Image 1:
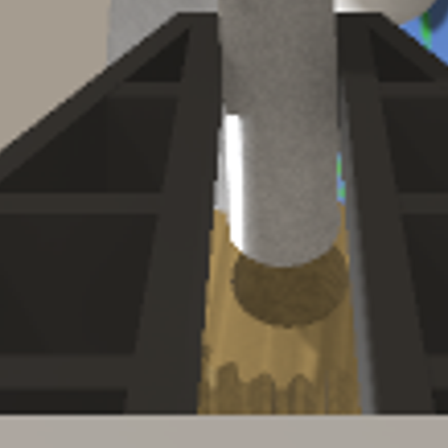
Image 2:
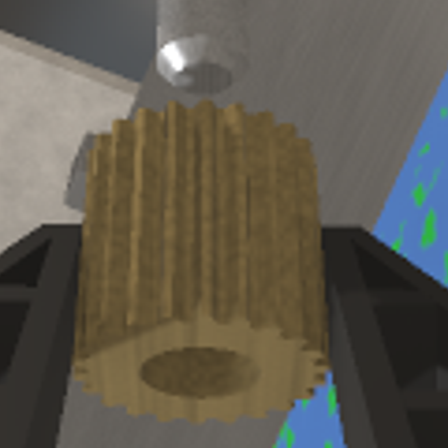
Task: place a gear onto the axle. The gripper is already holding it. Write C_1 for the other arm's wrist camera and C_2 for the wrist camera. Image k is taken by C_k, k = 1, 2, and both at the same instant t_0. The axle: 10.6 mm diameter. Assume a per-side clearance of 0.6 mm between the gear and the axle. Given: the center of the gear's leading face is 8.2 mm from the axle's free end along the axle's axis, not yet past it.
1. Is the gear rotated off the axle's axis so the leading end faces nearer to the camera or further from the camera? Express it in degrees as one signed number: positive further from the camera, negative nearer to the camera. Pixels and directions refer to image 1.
0
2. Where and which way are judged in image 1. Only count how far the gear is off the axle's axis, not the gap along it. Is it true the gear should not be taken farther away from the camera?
Yes
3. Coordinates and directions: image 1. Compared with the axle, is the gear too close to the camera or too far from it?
Too far
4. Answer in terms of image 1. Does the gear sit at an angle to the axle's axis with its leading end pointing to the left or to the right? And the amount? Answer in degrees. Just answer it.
0°
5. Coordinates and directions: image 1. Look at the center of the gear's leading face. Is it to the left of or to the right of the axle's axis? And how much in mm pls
Right, 0.3 mm
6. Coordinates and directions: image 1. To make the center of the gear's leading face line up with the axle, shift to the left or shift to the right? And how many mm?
Left, 0.3 mm
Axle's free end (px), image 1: (285, 238)
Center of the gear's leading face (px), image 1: (290, 276)
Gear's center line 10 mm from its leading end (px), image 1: (293, 356)
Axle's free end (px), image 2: (203, 79)
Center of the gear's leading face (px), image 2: (201, 162)
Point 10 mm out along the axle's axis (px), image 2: (203, 160)
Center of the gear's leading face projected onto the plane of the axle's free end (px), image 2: (202, 96)
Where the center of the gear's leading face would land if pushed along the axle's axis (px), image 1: (287, 209)
